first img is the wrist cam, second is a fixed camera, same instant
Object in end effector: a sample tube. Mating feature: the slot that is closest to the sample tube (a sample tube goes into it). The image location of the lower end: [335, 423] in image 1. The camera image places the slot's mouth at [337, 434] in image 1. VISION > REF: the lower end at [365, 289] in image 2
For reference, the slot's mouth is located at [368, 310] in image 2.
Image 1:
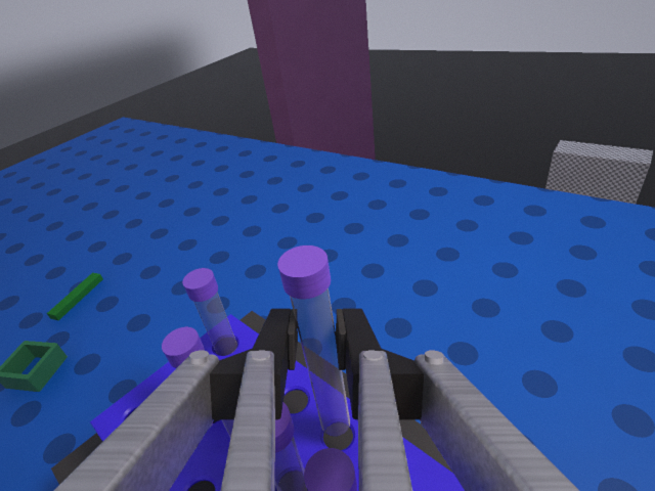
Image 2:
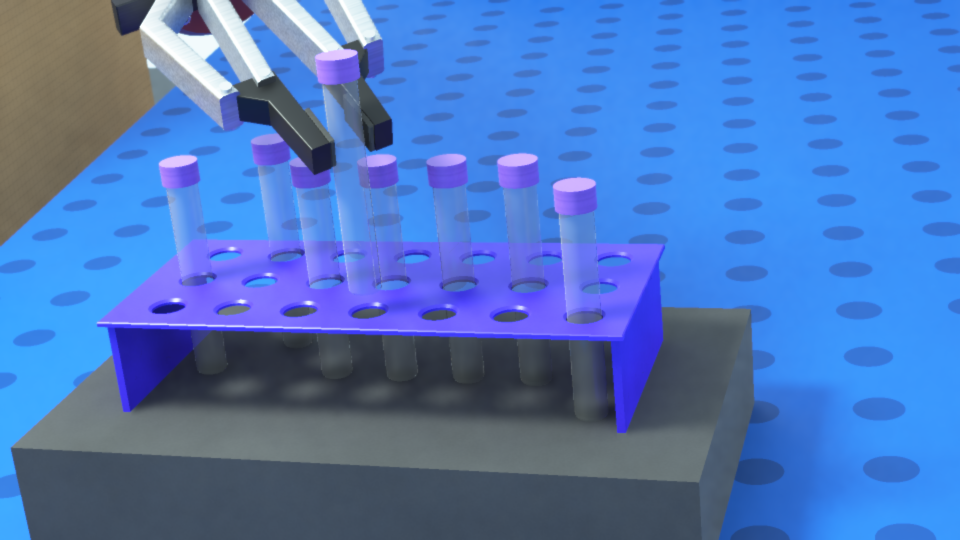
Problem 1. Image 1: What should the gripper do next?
It's lined up and straight, so guide it straight in.

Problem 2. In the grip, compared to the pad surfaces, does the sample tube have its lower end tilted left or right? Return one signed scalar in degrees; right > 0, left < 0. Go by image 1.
8
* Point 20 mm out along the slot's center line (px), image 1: [332, 408]
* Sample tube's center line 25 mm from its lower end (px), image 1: [328, 387]
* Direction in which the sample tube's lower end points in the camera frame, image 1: [0.14, 0.79, 0.60]
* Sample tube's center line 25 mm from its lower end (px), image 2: [357, 225]
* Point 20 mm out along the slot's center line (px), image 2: [362, 259]
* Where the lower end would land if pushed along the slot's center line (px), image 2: [368, 311]
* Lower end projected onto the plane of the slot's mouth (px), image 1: [337, 433]

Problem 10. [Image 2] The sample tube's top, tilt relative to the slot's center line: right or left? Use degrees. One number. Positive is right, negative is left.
0

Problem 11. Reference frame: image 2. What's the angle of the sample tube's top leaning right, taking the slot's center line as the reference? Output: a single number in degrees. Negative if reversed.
0
